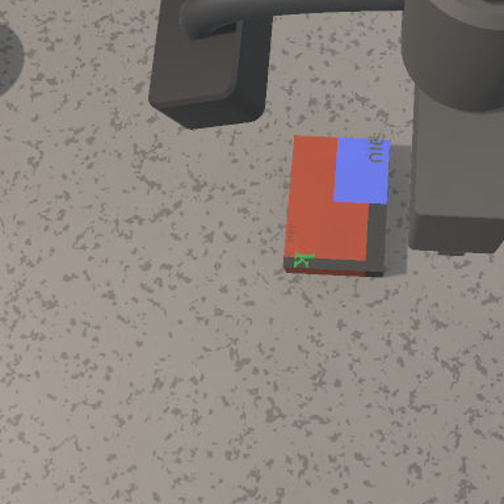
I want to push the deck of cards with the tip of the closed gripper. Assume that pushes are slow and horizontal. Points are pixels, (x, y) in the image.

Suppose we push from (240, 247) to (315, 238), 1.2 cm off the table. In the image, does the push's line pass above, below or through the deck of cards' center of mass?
Below it

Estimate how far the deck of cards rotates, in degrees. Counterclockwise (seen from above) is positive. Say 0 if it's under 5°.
12
